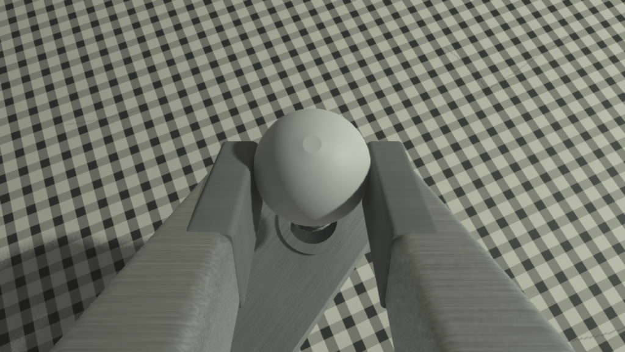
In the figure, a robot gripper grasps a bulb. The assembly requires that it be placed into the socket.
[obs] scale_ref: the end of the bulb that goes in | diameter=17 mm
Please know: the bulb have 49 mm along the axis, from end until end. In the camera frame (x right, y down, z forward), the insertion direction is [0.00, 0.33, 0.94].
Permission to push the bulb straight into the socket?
Yes. It's lined up and straight, so push it straight in.
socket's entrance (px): [312, 219]
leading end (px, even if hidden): [312, 206]
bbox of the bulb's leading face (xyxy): [288, 183, 336, 230]
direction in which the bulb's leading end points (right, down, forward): [0.00, 0.33, 0.94]
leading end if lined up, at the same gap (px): [312, 206]
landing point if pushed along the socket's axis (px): [312, 219]
